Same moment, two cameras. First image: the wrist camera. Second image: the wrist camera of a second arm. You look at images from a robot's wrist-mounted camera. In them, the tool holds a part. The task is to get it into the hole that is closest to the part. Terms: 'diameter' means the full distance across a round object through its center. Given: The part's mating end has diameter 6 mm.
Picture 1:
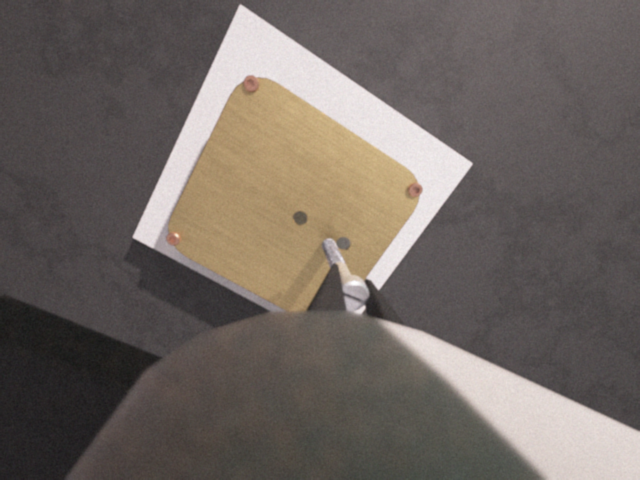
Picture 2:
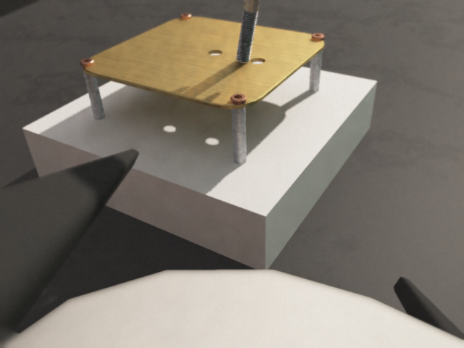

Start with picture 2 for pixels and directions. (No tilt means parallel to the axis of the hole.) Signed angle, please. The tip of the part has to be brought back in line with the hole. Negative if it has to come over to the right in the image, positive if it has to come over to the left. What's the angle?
-10°

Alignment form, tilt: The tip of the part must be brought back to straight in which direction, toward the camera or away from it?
The tip must be brought back 5° toward the camera.

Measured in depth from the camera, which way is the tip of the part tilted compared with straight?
Away from the camera

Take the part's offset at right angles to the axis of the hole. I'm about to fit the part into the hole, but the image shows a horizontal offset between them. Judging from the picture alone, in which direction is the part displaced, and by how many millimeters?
Left, 6.4 mm.

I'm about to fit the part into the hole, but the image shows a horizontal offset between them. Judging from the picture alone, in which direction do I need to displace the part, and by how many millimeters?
Right, 6.4 mm.

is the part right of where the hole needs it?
no
